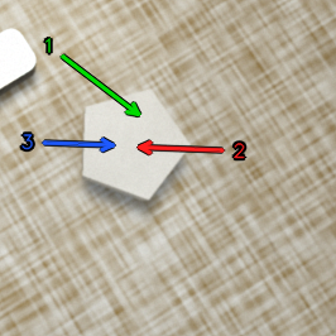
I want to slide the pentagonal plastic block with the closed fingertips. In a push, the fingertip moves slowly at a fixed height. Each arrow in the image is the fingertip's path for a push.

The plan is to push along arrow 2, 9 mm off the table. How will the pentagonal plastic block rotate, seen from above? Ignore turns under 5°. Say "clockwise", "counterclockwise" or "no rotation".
no rotation
